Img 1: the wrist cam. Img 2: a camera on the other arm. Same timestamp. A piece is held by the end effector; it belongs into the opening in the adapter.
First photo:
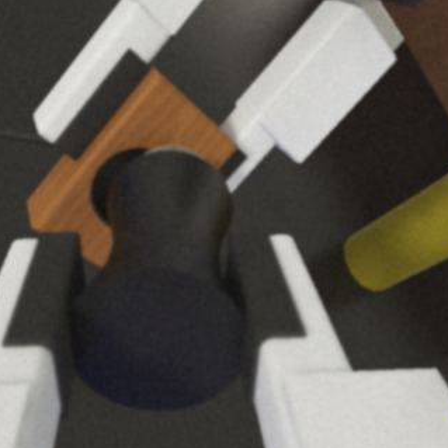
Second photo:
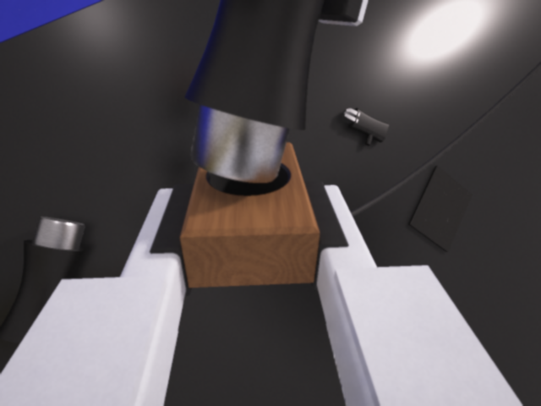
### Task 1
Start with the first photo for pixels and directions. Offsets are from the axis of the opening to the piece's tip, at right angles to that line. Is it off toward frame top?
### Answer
Yes

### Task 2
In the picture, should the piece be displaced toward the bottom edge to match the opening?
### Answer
Yes

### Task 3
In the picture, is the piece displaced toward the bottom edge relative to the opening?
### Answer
No

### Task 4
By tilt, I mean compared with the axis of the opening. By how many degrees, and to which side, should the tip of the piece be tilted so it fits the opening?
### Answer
20° to the left

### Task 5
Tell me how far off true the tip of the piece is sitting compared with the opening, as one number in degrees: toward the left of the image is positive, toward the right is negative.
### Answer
-20°

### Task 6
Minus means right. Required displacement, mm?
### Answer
10.1 mm
